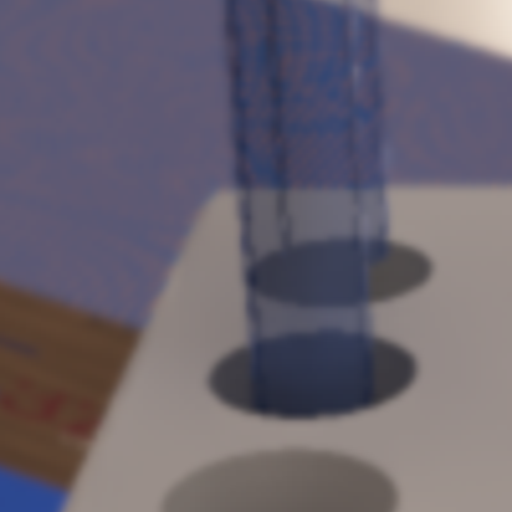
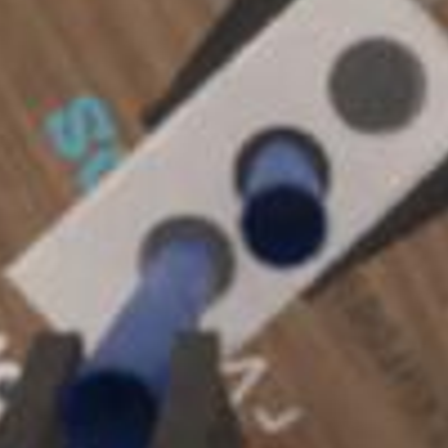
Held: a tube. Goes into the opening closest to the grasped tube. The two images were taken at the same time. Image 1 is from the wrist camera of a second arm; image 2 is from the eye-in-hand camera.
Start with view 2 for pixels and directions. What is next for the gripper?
It's lined up and straight, so guide it straight in.
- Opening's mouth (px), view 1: [339, 271]
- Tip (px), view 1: [336, 251]
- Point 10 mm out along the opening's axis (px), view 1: [333, 167]
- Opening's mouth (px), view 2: [186, 263]
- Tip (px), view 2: [187, 265]
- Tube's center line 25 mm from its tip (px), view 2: [179, 281]
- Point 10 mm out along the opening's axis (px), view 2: [183, 269]
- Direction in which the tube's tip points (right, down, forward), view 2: [-0.02, -0.02, 1.00]
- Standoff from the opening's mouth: 0.0019 m
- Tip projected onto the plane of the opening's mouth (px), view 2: [187, 264]
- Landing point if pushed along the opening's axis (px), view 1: [337, 271]
